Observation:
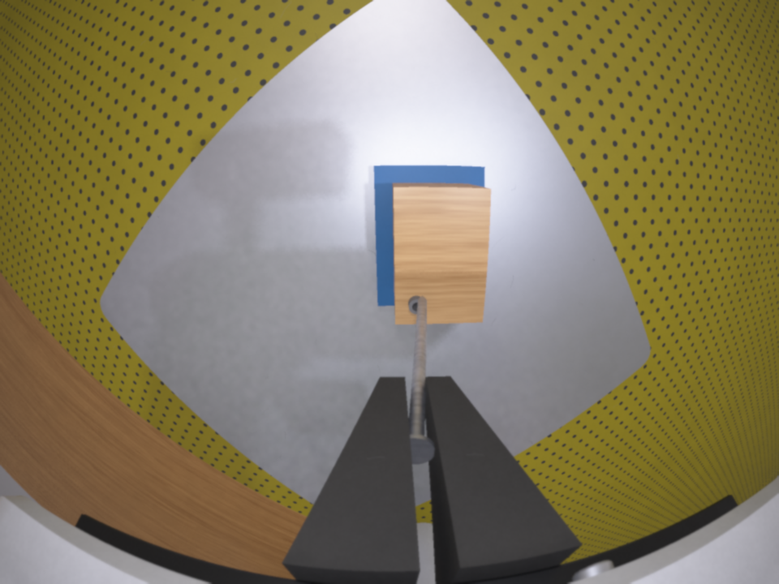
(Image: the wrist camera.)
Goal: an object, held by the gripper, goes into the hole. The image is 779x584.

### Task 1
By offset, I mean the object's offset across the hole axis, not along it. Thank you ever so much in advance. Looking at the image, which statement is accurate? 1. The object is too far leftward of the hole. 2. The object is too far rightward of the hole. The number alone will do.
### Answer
2
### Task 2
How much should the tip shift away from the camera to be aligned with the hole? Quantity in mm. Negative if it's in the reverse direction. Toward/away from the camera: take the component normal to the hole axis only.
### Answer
4
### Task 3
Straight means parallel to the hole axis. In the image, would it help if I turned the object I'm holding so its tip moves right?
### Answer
No
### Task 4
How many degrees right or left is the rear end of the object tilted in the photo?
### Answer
6° left.
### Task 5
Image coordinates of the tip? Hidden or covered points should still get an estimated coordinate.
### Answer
[422, 296]
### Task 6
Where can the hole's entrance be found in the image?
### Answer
[416, 306]
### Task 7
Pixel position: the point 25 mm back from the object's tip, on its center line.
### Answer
[421, 323]
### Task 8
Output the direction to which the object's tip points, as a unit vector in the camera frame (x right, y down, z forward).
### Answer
[0.10, -0.35, 0.93]
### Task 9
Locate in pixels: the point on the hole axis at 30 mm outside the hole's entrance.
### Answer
[423, 343]
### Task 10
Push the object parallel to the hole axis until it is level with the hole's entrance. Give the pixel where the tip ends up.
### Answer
[422, 296]
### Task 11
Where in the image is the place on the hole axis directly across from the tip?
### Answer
[416, 307]
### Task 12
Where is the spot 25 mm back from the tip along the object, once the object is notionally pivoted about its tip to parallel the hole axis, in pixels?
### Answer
[429, 323]
